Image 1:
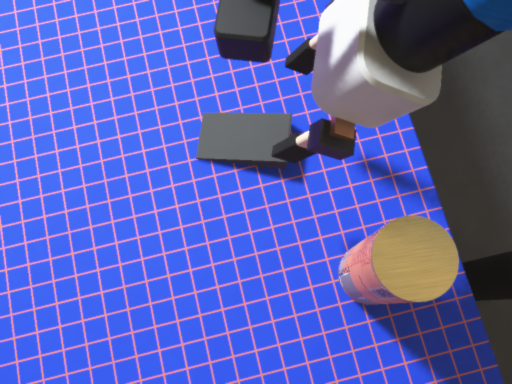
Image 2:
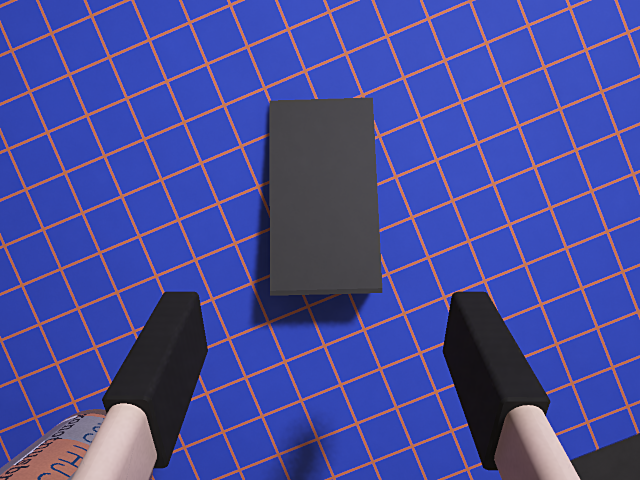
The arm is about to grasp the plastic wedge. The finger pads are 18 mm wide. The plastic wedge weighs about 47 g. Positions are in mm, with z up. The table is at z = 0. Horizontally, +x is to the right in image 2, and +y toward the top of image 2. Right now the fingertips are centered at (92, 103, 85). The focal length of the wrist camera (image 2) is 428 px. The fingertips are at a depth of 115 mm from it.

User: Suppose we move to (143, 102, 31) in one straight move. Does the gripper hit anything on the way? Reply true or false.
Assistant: false
